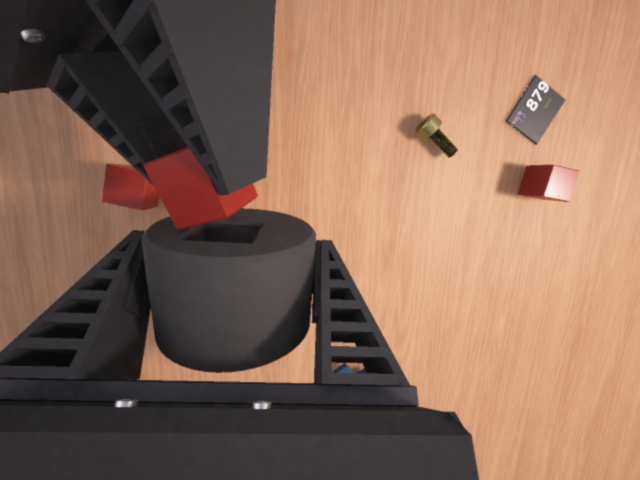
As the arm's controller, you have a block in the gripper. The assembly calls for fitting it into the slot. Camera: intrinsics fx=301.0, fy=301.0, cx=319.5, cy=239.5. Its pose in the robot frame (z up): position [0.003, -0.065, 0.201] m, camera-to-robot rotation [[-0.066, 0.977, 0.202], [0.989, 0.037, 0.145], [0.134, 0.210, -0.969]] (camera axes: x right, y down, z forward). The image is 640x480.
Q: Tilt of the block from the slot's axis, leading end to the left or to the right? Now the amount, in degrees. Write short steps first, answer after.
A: Leading end at [220, 213]
20 mm back along its center line: [194, 157]
If it were straight, that would be at [217, 154]
The difference has a component of 23.9 px to the left
At about 3.26 px/mm, that's 23.9 / 3.26 = 7.3 mm
Its rear end leans asin(7.3 / 20) = 21° that way, so its leading end points to the right
Final answer: 21° right
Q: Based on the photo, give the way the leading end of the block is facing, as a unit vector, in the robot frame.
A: [0.92, 0.39, -0.11]
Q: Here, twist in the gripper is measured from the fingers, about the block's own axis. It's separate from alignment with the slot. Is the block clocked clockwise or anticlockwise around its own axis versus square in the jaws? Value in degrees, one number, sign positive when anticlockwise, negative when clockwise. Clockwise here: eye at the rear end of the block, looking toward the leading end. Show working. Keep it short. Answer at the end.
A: Across its leading end, its midline runs from [198, 218] to [243, 207]
Square in the fingers, that would run from [206, 214] to [235, 211]
So it's rolled about 21° anticlockwise
Final answer: 21
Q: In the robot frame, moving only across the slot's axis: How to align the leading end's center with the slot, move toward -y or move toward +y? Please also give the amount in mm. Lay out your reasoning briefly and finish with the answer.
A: Move to the right ≈ 1.5 mm, along [-0.04, 0.98, -0.18]
Move away from the viewer ≈ 1.7 mm, along [-0.13, -0.18, -0.98]
y: 1.5 × 0.98 + 1.7 × -0.18 = 1.2 mm
Final answer: 1.2 mm +y
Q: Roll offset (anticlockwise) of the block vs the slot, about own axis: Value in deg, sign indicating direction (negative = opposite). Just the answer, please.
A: -20
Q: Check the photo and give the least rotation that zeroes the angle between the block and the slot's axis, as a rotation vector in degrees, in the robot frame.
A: [-3, 1, -22]
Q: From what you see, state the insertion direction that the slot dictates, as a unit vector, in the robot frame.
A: [0.99, 0.01, -0.13]
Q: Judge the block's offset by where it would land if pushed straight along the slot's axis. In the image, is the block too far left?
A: Yes
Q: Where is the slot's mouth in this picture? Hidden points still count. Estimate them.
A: [225, 230]
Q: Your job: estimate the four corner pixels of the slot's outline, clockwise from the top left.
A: [180, 238], [203, 220], [260, 223], [251, 242]
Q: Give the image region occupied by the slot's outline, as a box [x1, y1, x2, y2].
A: [180, 220, 260, 242]
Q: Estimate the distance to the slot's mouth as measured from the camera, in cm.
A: 11.5 cm
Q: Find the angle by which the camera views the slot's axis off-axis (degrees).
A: 72
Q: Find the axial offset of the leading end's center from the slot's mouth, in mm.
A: 6.9
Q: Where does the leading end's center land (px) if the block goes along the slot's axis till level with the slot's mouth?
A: [220, 231]
